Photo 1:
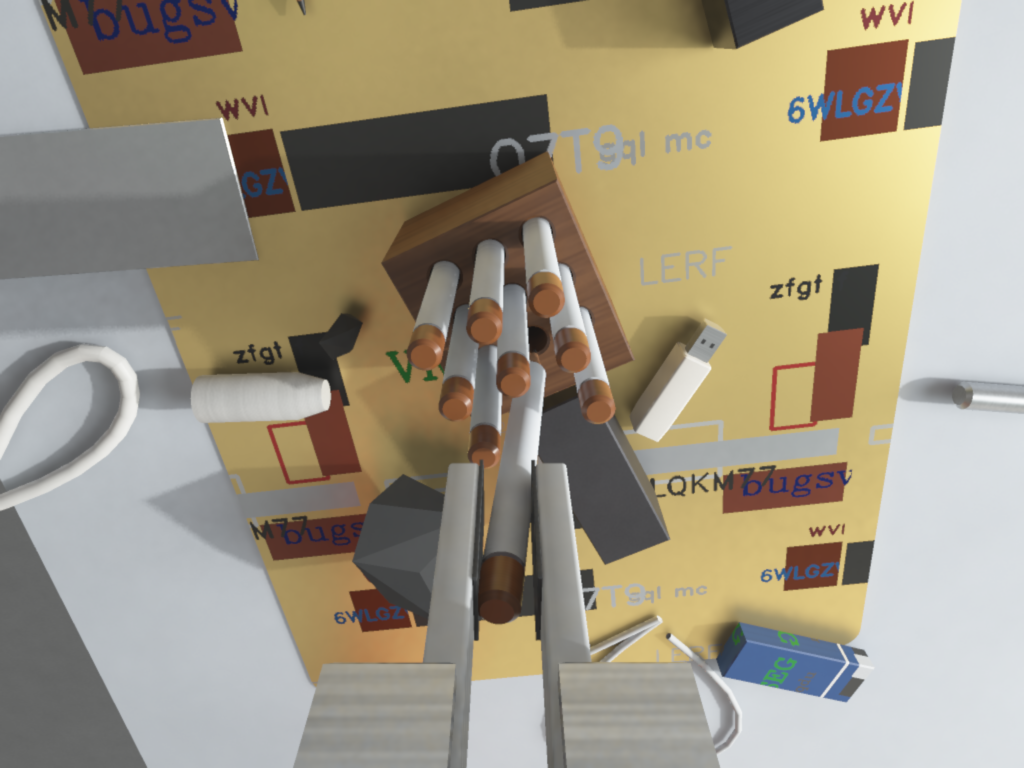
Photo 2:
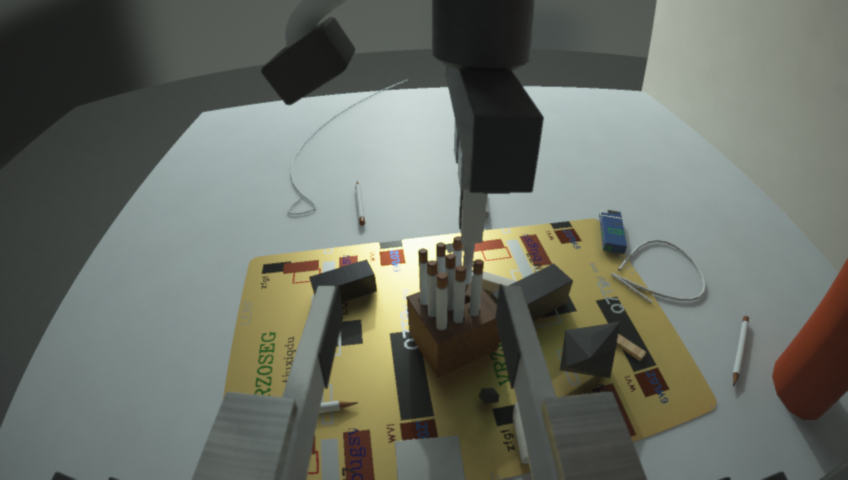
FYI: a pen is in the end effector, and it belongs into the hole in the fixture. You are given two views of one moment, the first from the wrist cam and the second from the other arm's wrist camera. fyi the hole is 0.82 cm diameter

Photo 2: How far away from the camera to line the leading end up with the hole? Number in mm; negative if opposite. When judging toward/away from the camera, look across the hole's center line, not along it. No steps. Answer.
-0.2
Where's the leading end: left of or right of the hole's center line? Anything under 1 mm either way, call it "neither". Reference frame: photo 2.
neither
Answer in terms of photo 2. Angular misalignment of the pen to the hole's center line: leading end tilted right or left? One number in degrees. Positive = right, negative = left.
-1.1
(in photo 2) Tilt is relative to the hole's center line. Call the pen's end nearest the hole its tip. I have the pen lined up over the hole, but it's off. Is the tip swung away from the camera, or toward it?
Away from the camera.
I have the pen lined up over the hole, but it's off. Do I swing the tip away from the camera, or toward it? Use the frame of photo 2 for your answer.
Toward the camera.
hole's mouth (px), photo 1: [532, 340]
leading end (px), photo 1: [534, 350]
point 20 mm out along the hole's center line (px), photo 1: [535, 373]
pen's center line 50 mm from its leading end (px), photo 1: [519, 455]
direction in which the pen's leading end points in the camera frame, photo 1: [0.09, -0.47, 0.88]
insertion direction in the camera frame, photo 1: [-0.01, -0.46, 0.89]
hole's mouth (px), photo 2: [464, 299]
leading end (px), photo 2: [465, 292]
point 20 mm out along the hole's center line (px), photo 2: [466, 280]
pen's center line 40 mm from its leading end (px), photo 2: [468, 255]
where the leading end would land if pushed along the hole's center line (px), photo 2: [464, 298]
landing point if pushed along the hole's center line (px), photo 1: [533, 340]
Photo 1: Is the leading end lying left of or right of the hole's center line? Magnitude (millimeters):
right, 0.3 mm
